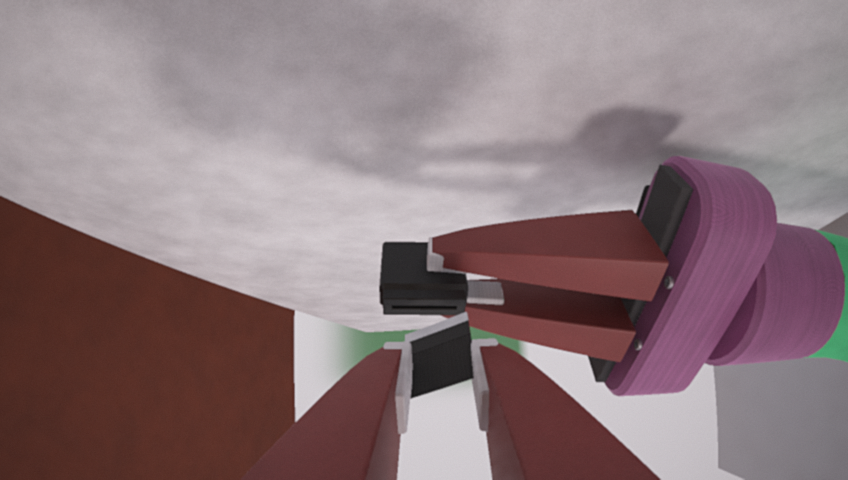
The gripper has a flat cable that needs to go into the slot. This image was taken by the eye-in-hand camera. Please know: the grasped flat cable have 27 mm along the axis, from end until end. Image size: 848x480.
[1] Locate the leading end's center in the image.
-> [435, 324]
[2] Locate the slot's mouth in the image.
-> [424, 307]
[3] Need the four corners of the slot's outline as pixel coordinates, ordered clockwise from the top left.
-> [392, 305], [456, 306], [456, 309], [392, 308]
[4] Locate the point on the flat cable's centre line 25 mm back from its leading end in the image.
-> [440, 383]
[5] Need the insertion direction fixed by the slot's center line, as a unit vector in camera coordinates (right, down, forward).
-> [-0.04, -0.56, 0.83]
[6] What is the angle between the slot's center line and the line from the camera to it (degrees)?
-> 42.5 degrees
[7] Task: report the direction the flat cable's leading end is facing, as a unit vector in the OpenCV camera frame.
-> [-0.04, -0.54, 0.84]
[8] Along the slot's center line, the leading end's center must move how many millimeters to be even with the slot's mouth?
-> 12.8 mm
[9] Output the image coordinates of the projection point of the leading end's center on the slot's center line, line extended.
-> [425, 333]
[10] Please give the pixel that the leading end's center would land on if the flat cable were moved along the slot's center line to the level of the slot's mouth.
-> [433, 298]
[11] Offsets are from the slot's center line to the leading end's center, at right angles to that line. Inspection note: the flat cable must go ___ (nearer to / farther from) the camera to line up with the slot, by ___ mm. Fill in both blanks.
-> Farther from, 3.9 mm
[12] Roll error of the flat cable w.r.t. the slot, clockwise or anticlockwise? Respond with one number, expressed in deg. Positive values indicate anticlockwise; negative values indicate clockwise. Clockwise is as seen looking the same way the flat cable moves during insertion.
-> +28.2
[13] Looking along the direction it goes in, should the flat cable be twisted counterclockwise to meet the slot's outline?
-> No.
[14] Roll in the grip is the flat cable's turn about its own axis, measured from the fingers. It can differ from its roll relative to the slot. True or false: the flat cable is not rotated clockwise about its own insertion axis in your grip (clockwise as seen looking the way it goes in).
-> True
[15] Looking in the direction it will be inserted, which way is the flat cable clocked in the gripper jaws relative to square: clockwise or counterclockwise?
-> Counterclockwise
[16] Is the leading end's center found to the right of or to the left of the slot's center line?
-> Right
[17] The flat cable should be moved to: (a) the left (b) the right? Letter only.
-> a
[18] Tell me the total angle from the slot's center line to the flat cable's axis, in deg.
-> 1.0 degrees
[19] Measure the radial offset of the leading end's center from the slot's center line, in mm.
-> 5.2 mm
